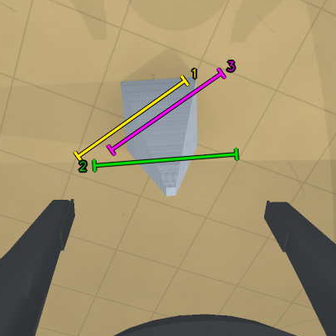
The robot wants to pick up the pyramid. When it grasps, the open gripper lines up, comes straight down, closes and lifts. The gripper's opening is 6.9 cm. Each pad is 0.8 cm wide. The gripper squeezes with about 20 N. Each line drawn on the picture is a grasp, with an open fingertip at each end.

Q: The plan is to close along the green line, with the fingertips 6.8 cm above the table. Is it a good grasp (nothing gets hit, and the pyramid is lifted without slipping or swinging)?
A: Yes.
